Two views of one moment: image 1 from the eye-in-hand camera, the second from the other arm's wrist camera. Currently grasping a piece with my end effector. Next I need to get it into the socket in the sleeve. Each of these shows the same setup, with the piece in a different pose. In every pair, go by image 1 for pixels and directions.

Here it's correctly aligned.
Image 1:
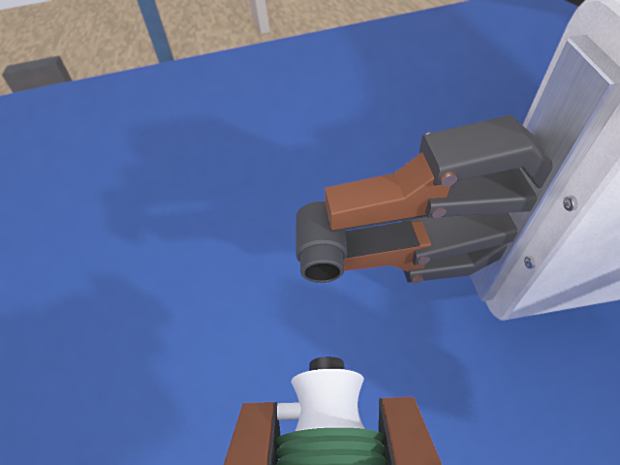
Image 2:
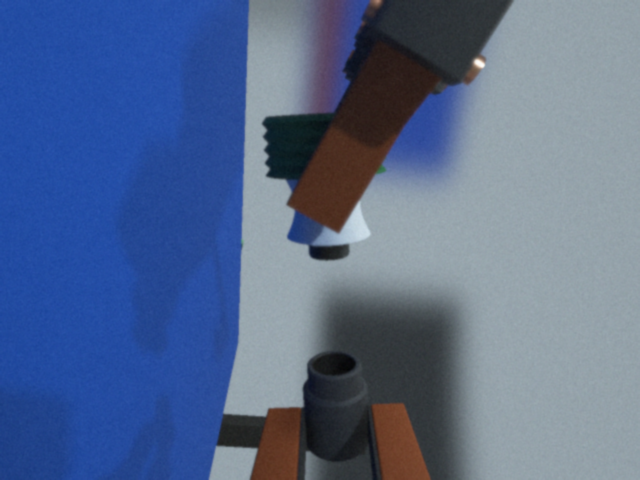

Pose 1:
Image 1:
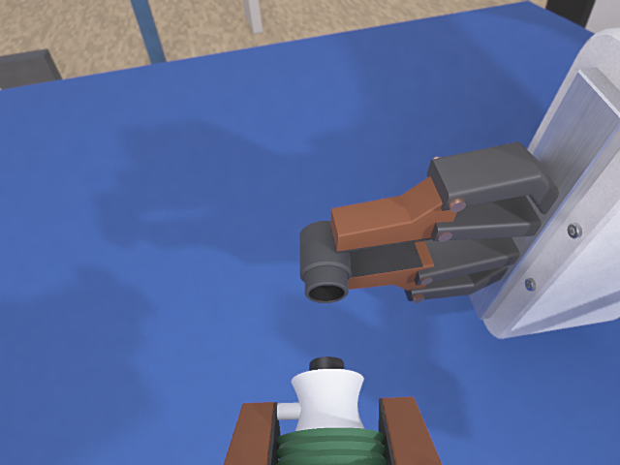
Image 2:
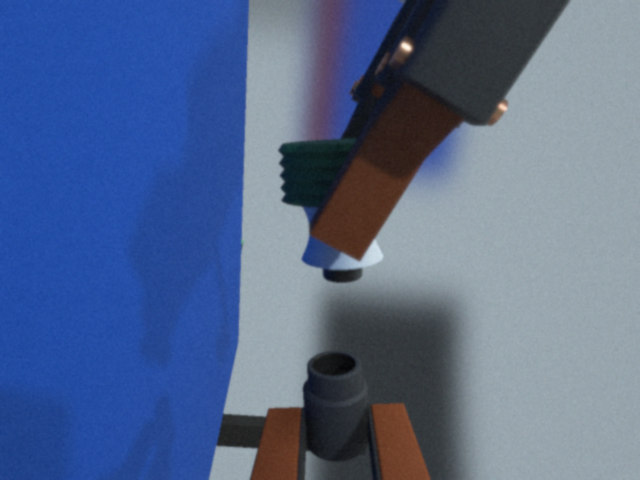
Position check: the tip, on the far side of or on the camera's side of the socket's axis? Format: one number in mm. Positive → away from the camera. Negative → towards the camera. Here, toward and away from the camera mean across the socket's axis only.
-3.2

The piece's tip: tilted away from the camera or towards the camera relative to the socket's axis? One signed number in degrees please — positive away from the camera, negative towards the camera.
0.0
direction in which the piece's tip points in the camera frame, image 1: [-0.02, -0.81, 0.59]

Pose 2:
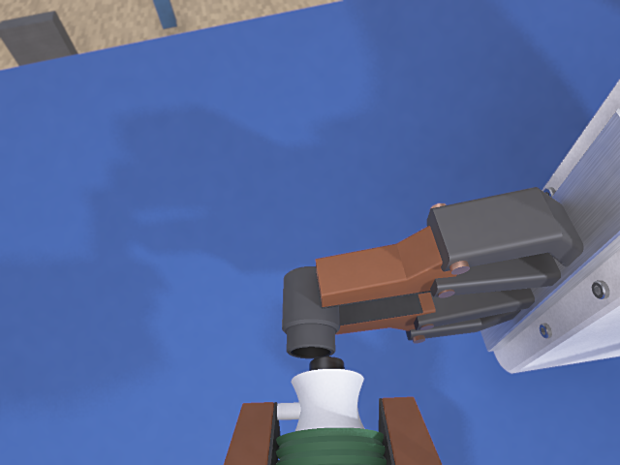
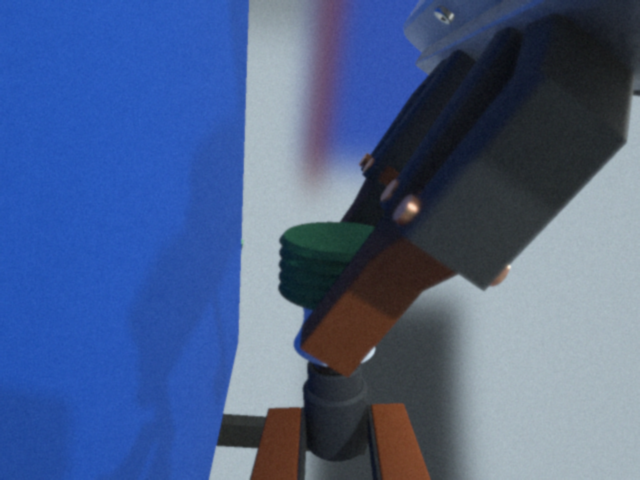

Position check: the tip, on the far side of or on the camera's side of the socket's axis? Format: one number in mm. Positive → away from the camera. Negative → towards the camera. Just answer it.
+0.1

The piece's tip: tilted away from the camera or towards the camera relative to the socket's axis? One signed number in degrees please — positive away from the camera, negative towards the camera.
+5.1
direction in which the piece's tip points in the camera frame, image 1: [-0.02, -0.81, 0.59]

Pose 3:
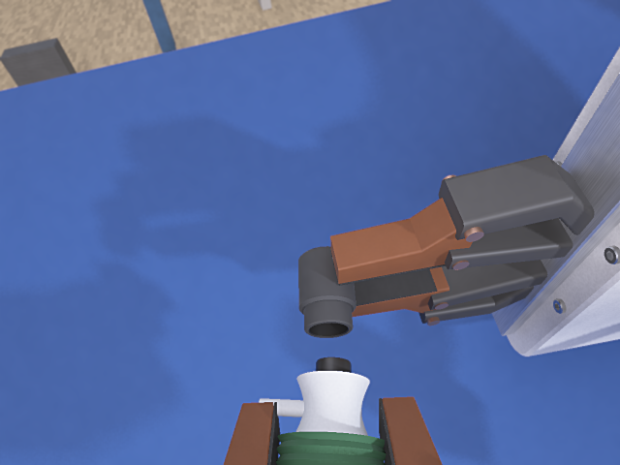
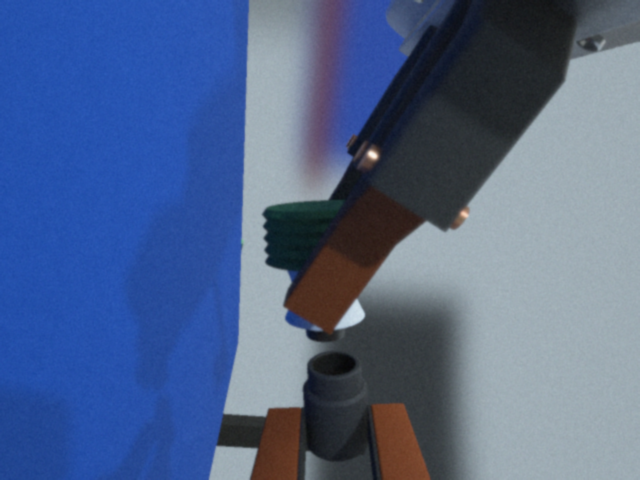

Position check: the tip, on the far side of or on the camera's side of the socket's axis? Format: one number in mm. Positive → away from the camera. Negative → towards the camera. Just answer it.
+1.8

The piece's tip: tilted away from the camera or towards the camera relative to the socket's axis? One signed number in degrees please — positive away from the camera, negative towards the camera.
-0.1
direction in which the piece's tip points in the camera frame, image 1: [0.05, -0.84, 0.54]
